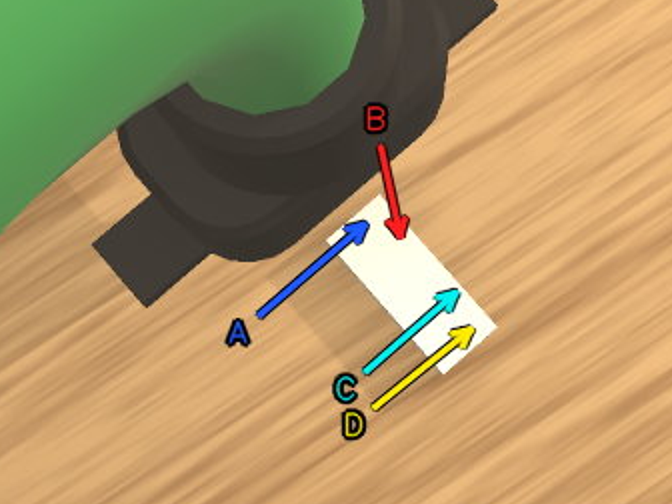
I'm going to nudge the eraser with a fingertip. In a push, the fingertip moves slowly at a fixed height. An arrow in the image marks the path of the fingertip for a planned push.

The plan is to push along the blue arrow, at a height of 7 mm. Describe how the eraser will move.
It slides, and turns clockwise by about 30° (seen from above).
